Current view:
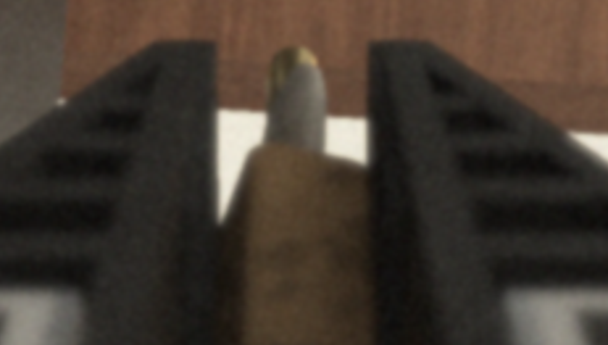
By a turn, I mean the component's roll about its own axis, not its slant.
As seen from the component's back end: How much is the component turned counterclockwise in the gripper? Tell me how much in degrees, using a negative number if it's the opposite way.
-16

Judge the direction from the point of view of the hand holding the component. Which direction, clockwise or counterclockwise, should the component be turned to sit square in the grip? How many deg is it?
Counterclockwise, 16°

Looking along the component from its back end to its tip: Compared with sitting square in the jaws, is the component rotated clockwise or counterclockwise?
Clockwise

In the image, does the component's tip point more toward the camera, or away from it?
Away
